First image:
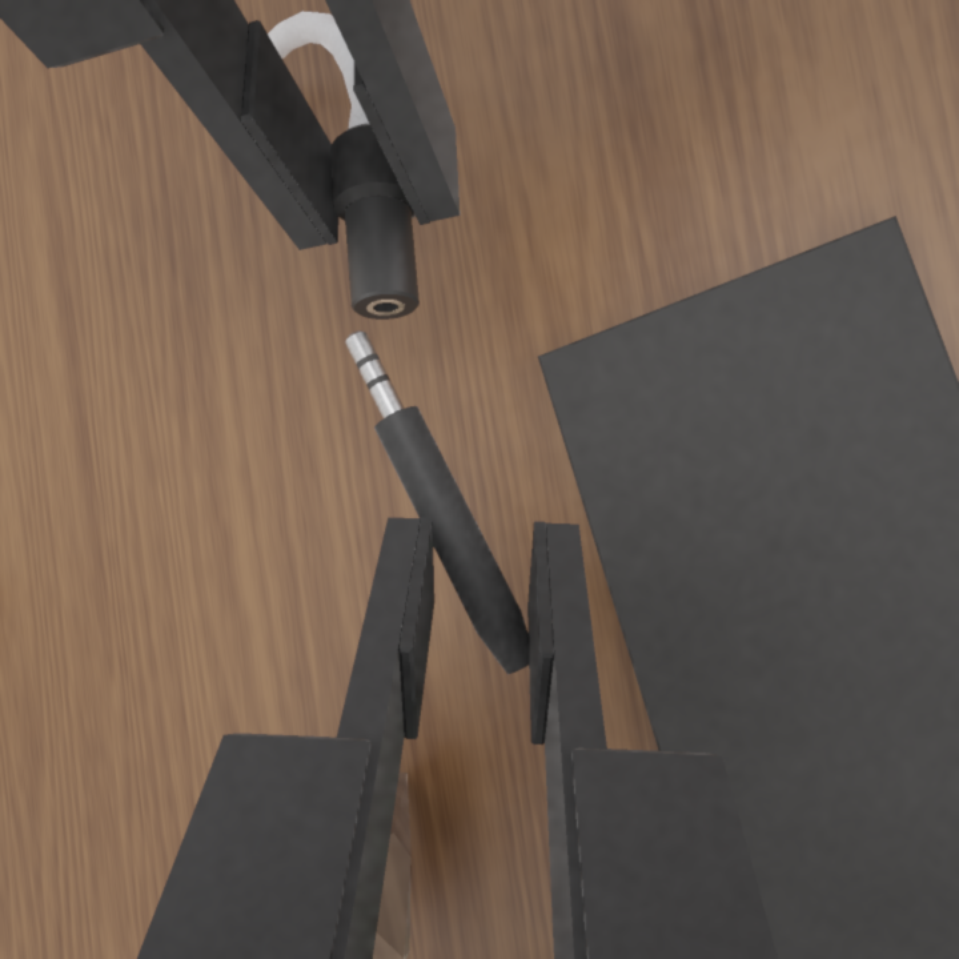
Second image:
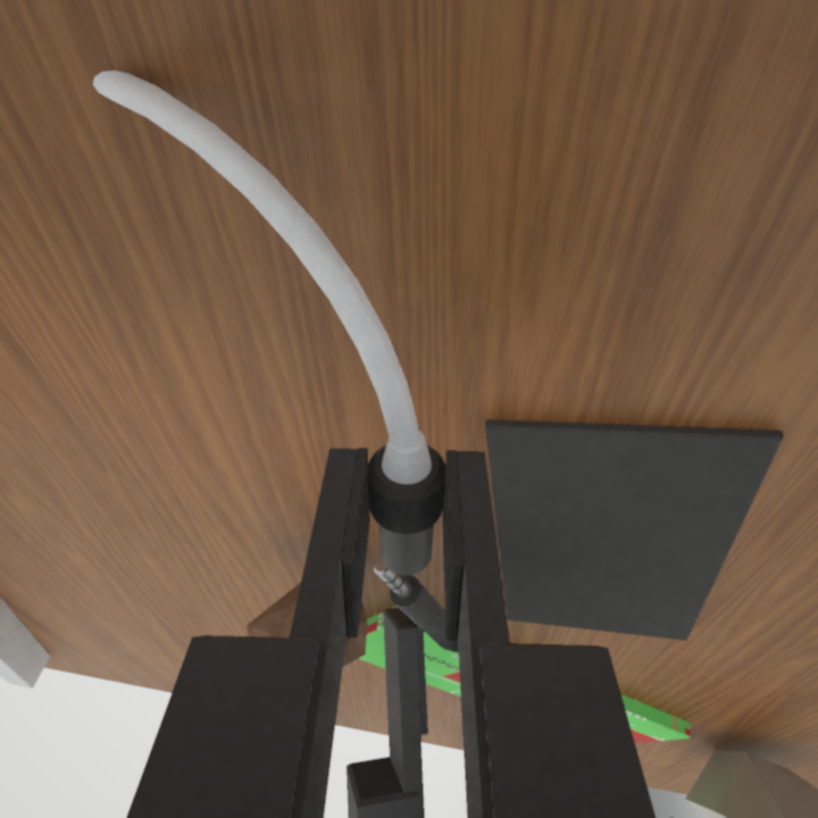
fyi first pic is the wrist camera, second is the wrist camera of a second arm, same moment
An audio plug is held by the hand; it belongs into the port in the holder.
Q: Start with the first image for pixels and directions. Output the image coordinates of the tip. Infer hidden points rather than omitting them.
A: (354,335)

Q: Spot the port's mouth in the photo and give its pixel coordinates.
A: (385,307)

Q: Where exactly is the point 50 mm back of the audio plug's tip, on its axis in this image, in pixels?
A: (507,639)

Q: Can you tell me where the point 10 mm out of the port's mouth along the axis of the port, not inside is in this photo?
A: (390,371)

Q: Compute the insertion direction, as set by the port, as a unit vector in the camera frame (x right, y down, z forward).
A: [-0.10, -0.98, 0.16]

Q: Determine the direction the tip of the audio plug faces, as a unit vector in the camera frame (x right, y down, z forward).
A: [-0.45, -0.89, 0.09]

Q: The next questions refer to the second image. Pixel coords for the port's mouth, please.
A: (406,553)

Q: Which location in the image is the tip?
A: (380,565)

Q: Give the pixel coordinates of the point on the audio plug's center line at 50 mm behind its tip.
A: (452,638)

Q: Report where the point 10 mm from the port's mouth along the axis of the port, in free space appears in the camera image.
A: (405,579)

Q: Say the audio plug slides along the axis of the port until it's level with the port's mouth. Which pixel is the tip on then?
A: (380,555)

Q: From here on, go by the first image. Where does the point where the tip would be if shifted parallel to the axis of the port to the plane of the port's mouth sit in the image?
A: (352,311)

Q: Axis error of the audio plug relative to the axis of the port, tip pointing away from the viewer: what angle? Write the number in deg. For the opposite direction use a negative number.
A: -1

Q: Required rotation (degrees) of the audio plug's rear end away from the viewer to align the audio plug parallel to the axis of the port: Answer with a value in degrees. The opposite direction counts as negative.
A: -1

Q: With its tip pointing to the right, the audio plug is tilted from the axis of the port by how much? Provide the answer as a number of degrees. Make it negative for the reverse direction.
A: -22

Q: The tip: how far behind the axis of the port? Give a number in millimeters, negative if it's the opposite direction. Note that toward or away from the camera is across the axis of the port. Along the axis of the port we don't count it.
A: 1.1

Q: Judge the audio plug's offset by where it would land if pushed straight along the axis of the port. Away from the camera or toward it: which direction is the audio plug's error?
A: Away from the camera.
